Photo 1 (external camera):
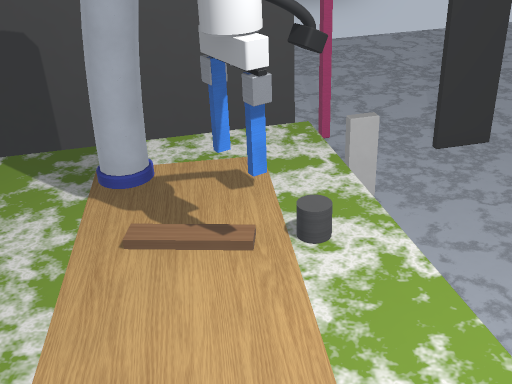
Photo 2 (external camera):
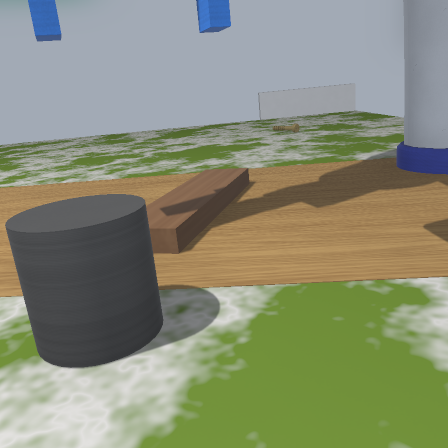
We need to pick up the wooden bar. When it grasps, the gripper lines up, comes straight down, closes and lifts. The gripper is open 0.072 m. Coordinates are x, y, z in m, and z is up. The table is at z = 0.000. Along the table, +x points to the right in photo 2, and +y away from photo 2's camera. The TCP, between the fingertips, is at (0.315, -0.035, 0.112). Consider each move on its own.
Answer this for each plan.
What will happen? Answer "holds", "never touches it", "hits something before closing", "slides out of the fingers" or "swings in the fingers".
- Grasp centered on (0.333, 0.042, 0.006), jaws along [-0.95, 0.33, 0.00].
holds
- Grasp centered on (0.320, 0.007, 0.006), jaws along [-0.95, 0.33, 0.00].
holds
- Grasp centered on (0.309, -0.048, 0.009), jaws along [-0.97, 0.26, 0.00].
holds
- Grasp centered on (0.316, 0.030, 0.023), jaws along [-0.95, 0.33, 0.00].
never touches it
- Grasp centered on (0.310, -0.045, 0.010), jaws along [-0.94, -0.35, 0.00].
slides out of the fingers
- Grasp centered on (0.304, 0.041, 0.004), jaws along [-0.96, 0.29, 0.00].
hits something before closing
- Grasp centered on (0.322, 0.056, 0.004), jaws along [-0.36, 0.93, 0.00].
hits something before closing
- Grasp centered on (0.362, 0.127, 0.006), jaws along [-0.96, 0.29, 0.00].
never touches it
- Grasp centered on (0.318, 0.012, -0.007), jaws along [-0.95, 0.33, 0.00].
hits something before closing
